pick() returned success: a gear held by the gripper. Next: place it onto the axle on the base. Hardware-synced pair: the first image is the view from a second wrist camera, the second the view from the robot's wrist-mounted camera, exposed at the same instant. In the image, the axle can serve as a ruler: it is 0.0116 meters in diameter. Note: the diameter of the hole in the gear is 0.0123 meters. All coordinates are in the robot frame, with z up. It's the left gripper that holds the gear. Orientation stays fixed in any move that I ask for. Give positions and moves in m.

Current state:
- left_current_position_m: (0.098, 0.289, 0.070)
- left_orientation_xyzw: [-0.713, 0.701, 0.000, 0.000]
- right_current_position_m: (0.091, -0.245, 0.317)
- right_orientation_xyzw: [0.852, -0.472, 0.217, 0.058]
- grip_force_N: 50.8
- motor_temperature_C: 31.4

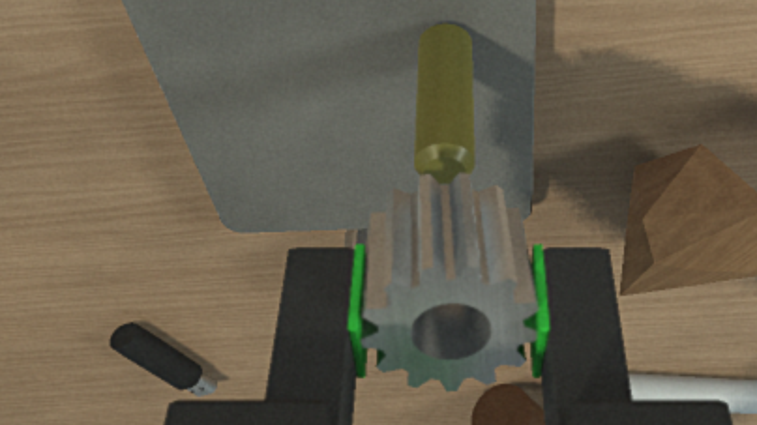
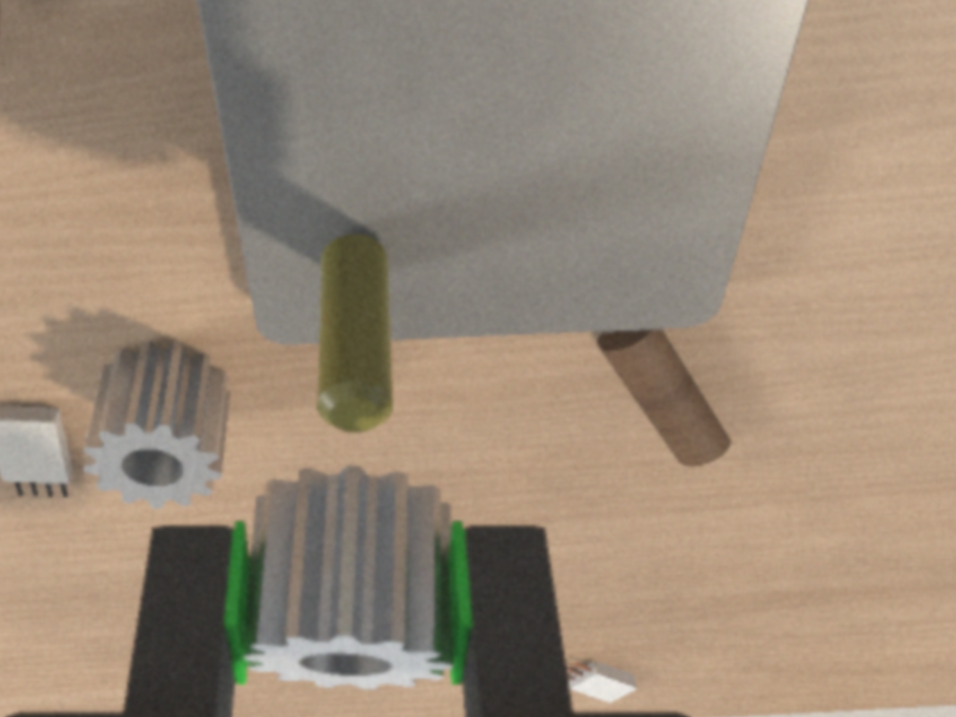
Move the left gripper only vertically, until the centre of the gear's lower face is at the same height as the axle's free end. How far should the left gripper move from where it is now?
(0.000, 0.000, -0.016)
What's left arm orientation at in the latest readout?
[-0.713, 0.701, 0.000, 0.000]
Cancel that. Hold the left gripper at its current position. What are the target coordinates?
(0.098, 0.289, 0.070)
